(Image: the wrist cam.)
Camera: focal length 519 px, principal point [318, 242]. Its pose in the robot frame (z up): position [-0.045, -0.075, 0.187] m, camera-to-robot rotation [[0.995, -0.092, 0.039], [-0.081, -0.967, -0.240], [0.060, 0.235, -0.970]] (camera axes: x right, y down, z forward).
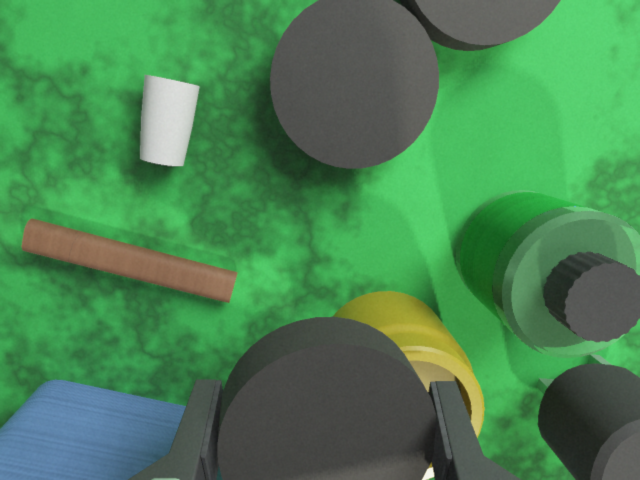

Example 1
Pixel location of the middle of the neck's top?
[409, 418]
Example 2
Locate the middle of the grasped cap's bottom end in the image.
[321, 408]
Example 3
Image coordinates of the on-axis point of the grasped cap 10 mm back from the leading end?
[326, 430]
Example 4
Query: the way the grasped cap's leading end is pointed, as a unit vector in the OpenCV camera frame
[-0.14, -0.27, 0.95]
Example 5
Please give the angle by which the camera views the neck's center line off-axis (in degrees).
35
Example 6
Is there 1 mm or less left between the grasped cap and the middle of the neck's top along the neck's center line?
no
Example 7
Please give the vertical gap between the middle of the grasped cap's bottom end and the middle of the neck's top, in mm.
15
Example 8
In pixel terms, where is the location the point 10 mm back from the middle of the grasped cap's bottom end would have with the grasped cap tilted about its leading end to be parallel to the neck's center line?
[323, 429]
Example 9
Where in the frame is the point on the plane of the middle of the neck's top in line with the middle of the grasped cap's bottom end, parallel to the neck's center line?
[318, 381]
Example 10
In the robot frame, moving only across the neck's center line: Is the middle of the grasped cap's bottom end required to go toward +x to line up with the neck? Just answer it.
yes
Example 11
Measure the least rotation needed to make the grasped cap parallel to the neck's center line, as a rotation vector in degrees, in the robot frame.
[-2, -4, 0]
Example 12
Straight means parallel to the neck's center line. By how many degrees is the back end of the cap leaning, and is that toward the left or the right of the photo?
4°, toward the right.
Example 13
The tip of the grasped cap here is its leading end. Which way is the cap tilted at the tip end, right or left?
Left
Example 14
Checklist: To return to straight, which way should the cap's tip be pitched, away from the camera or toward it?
The tip should be pitched 3° away from the camera.
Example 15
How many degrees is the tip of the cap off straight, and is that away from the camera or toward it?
3°, toward the camera
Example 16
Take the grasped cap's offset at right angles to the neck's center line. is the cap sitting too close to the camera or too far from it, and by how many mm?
too close to the camera, 20 mm
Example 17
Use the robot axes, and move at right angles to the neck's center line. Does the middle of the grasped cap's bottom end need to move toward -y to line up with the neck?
yes
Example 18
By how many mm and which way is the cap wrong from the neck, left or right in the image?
24 mm left
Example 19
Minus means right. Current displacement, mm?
24 mm
